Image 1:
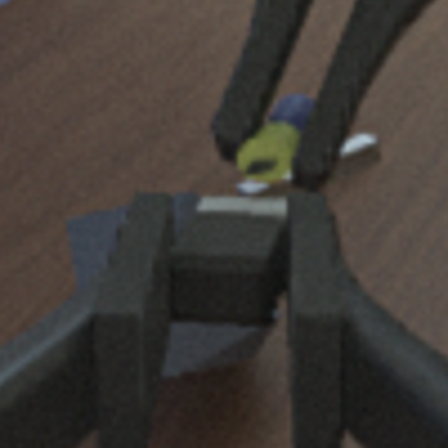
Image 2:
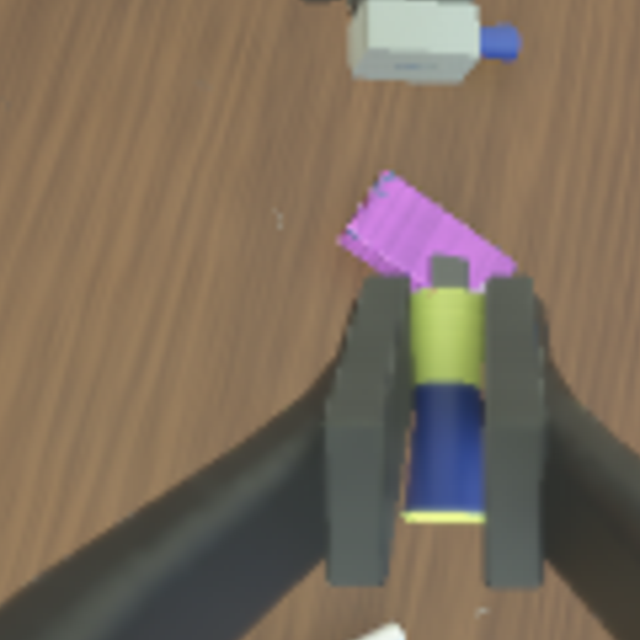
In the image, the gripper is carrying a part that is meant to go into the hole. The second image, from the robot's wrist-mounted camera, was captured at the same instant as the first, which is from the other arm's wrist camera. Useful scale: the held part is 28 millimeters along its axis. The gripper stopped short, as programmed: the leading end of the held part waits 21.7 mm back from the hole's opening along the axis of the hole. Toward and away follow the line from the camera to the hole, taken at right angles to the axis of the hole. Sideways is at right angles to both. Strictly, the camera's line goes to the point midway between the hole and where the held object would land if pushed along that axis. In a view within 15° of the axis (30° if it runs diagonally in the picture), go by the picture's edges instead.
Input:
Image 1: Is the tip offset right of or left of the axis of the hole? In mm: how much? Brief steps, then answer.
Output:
Tip at (257, 171), hole at (249, 229)
Gap along the axis ≈ 21.7 mm
Pushed straight in, it lands at (232, 215)
Its miss has a component of 21.0 px left
Scale that way ≈ 7.37 px/mm
Offset = 21.0 / 7.37 = 2.8 mm
Final answer: left, 2.8 mm

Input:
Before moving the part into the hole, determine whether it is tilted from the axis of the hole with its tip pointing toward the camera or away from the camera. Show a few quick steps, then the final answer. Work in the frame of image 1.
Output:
Tip at (257, 171)
20 mm back along its center line: (286, 130)
If it were straight, that would be at (275, 139)
The difference has a component of 13.8 px toward the camera
At about 5.73 px/mm, that's 13.8 / 5.73 = 2.4 mm
Its back end leans asin(2.4 / 20) = 7° that way, so its tip points away from the camera
Final answer: away

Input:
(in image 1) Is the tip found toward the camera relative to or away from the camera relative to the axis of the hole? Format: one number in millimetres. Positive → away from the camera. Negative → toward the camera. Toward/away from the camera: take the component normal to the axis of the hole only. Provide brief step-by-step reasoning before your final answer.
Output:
Image 1: tip at (257, 171), hole at (249, 229)
Image 2: tip at (449, 256), hole at (415, 66)
Let g be the gap along the axis, d the offset away from image 1's camera, and s the offset to the right in image 1
s ≈ -2.9 mm
In image 1 it looks 8.5 mm out along the axis: 0.36 g - 0.93 d - 0.02 s = 8.5
In image 2 it looks 19.9 mm out along the axis: 0.93 g + 0.35 d + 0.07 s = 19.9
Solving: g = 21.8 mm, d = -0.6 mm
Final answer: -0.6

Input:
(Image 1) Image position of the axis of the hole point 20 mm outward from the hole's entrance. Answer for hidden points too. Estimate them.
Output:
(270, 187)

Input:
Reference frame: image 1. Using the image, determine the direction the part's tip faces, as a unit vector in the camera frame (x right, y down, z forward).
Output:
[-0.24, 0.42, -0.87]

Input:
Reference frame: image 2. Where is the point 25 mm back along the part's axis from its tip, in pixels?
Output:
(446, 488)

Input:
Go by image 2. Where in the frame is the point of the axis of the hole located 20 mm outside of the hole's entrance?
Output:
(424, 244)

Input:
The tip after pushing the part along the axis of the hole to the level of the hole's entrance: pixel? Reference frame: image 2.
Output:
(439, 61)

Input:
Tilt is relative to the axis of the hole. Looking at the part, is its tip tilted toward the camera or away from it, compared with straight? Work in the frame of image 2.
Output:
away

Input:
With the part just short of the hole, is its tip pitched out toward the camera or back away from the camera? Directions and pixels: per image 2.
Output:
Back away from the camera
